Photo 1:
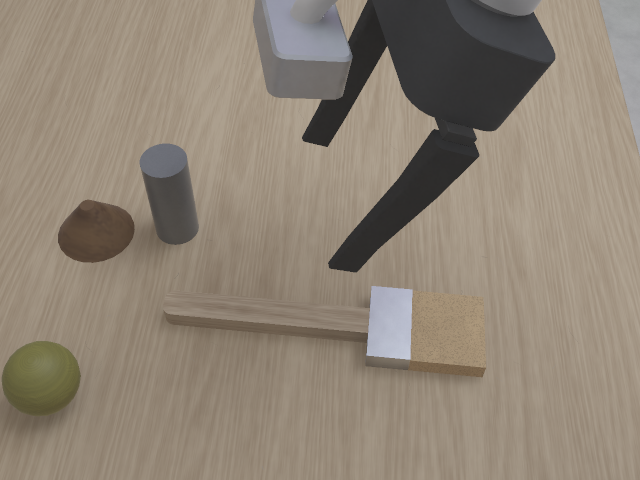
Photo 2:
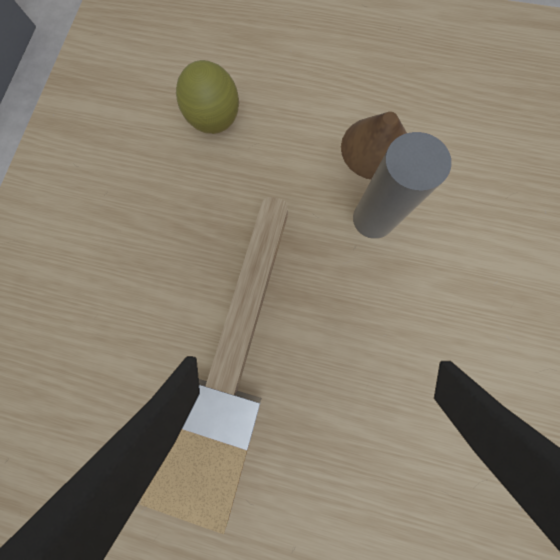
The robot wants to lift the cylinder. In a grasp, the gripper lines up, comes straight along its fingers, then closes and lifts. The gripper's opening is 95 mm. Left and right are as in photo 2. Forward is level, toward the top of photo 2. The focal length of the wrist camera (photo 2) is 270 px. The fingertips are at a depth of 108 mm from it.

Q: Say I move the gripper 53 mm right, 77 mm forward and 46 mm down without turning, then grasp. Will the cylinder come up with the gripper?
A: No.

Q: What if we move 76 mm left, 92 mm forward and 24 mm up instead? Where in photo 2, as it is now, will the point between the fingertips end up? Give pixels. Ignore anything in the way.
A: (117, 137)

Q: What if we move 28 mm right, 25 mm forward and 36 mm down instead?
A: (360, 318)
